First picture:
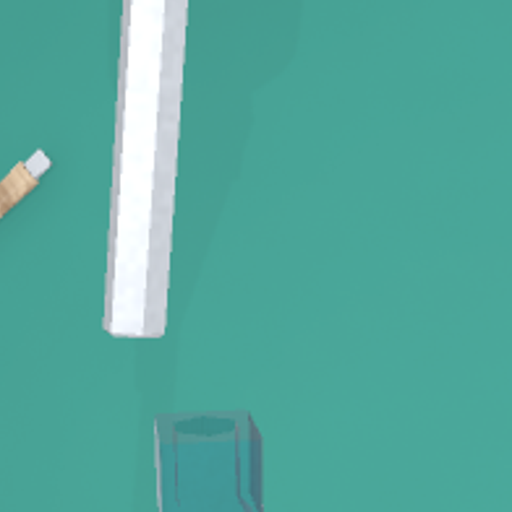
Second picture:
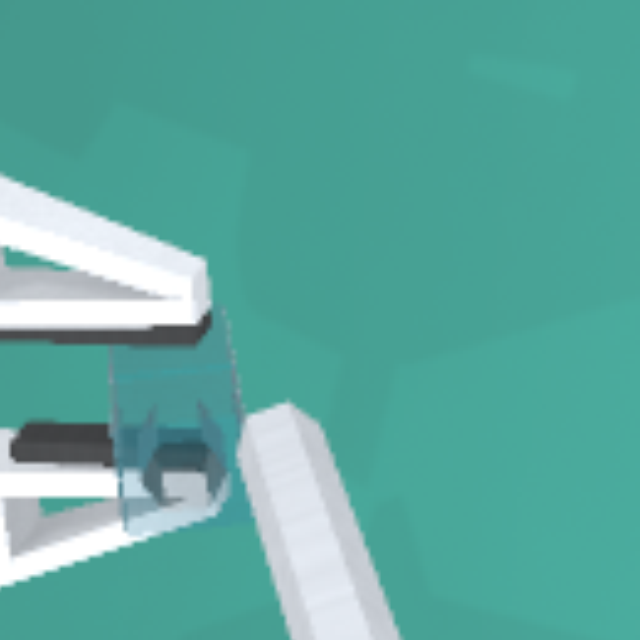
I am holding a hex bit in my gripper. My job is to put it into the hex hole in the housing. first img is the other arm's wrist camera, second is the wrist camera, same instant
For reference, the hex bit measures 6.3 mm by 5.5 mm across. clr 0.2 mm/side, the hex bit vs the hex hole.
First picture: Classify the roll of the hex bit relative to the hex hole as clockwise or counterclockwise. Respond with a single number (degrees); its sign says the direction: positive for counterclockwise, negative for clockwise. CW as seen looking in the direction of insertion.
14
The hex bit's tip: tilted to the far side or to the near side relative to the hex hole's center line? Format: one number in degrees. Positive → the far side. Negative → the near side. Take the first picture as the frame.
-5
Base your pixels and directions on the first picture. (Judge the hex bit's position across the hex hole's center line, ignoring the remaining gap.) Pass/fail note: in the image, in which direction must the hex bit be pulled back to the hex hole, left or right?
Right
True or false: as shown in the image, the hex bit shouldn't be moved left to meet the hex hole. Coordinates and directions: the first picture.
True
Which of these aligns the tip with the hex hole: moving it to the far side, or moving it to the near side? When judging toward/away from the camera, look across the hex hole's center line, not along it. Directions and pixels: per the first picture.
Near side
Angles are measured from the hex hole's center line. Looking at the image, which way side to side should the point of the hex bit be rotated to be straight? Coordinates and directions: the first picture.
Right
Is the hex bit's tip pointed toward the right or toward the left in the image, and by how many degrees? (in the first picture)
Toward the left, 6°
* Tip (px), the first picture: [133, 334]
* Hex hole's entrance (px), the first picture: [205, 425]
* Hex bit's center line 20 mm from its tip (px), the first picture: [146, 131]
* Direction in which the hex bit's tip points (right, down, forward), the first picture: [-0.05, 0.99, 0.15]
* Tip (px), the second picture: [277, 437]
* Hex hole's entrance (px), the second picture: [184, 476]
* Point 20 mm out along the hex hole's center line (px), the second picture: [199, 610]
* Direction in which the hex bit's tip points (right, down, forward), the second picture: [-0.11, -0.49, 0.86]
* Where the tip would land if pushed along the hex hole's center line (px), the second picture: [267, 392]
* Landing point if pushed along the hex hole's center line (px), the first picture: [136, 409]
